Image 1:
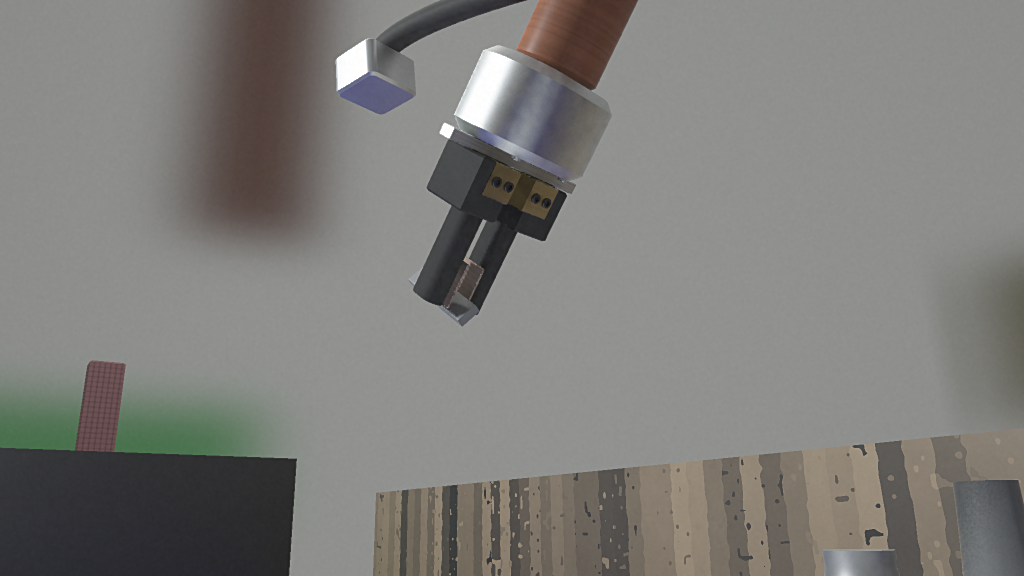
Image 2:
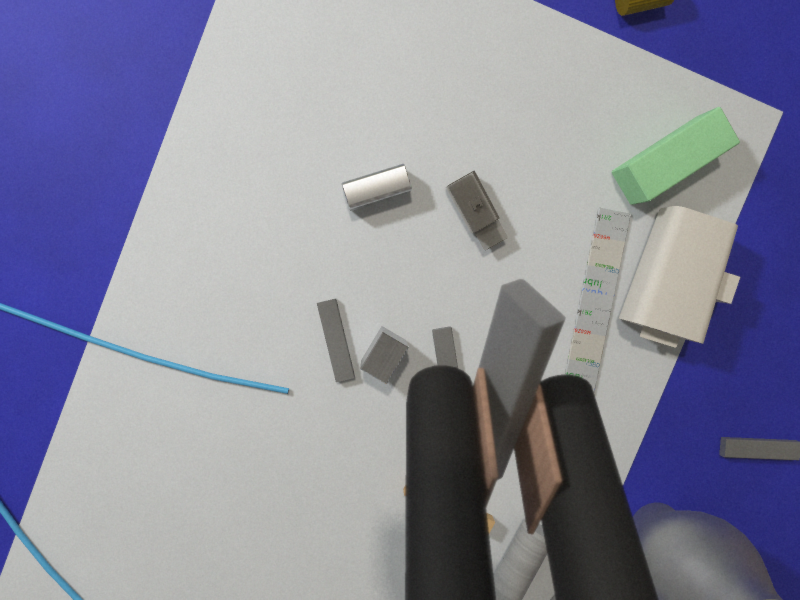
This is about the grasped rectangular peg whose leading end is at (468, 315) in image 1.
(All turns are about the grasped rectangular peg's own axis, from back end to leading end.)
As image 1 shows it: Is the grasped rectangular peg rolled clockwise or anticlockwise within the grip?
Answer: Clockwise
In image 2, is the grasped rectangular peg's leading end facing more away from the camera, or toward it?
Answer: Away
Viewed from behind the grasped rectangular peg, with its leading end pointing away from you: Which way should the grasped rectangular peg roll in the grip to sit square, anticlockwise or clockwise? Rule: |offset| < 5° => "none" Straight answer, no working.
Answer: Clockwise
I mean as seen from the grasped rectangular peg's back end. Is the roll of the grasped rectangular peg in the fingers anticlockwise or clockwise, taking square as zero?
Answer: Anticlockwise
